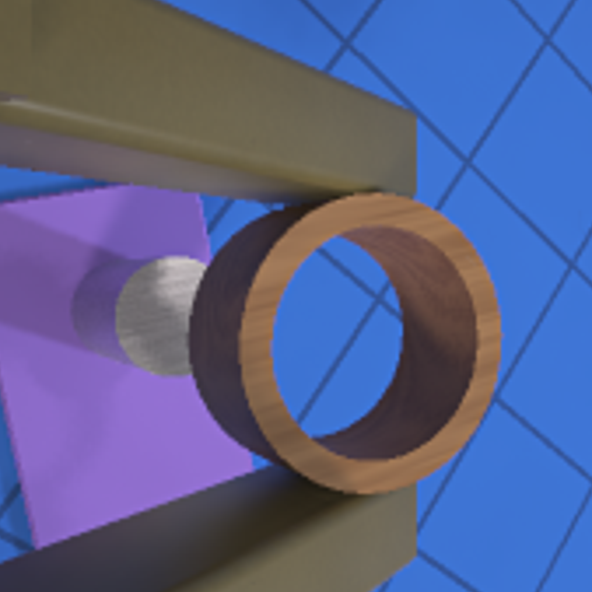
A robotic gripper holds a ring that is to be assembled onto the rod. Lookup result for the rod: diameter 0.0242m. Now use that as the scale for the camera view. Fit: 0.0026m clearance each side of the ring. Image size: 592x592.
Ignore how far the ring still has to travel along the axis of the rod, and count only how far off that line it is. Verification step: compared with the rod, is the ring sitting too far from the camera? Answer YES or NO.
YES
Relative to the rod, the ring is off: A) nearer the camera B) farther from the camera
B
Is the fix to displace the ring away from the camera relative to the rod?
No
